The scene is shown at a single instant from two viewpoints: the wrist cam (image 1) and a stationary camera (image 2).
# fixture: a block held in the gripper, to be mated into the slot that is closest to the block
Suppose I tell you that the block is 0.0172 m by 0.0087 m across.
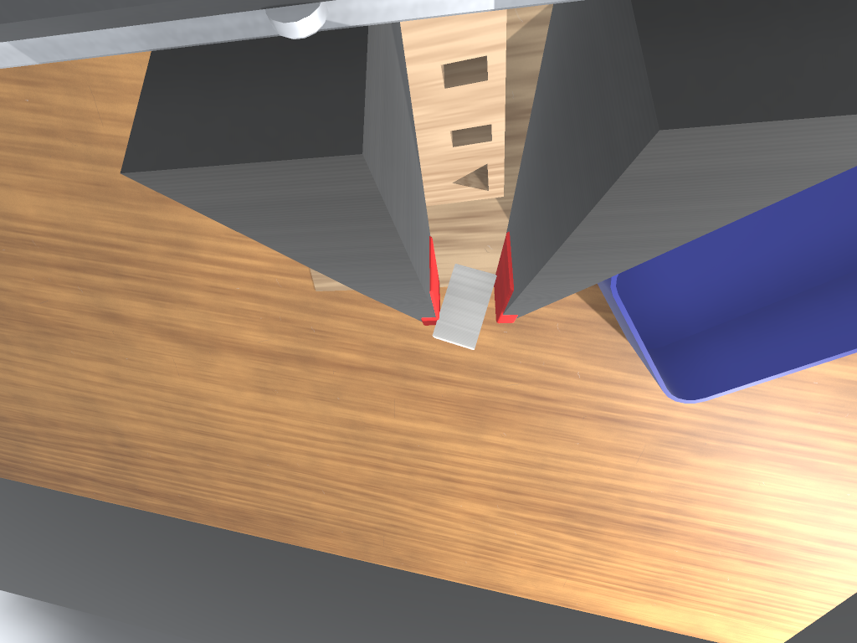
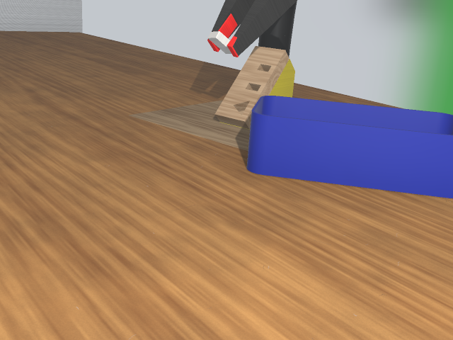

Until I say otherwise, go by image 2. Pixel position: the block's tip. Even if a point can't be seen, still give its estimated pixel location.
(231, 50)
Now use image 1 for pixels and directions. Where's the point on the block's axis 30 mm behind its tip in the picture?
(454, 341)
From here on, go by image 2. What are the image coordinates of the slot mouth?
(253, 87)
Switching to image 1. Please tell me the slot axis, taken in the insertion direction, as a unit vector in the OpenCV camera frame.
[0.00, -0.96, 0.28]
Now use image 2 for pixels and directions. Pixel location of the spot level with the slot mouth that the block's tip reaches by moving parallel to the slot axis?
(252, 87)
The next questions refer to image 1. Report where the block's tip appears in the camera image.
(475, 271)
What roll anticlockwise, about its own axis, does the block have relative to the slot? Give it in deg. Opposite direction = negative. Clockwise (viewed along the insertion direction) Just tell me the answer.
-6
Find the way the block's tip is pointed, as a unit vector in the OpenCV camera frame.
[0.30, -0.95, 0.09]
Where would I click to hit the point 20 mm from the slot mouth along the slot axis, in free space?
(473, 172)
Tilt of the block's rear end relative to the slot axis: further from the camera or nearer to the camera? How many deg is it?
Further, 8 deg
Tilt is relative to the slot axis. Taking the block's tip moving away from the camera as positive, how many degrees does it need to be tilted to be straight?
8°
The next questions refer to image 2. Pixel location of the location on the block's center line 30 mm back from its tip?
(213, 35)
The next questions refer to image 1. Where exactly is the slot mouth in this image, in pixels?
(471, 136)
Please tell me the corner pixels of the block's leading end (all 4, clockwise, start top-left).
(455, 263), (497, 274), (495, 279), (455, 269)
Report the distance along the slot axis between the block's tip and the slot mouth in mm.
68 mm
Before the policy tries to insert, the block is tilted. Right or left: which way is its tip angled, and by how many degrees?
Right, 19 degrees
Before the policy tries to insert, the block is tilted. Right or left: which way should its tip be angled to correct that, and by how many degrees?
Left, 19 degrees
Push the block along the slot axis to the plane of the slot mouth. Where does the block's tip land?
(469, 137)
